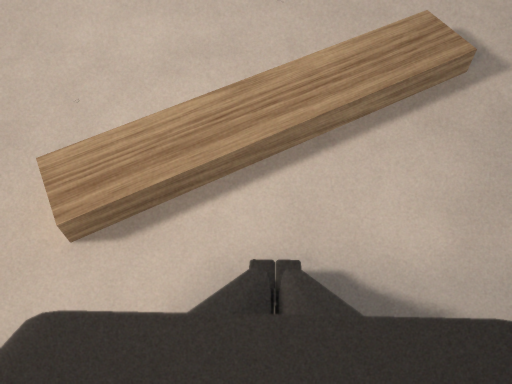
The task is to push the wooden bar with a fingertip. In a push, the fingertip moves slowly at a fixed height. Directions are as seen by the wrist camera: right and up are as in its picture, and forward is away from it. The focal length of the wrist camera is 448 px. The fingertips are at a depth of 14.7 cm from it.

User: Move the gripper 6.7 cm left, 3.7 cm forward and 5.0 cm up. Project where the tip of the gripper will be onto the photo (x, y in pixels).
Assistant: [109, 135]

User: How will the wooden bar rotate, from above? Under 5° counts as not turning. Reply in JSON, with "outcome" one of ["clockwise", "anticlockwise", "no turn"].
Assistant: {"outcome": "clockwise"}

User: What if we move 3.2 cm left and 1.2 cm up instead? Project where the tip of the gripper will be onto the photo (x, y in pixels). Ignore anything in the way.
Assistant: [178, 238]

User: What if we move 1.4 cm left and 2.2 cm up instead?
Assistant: [233, 208]
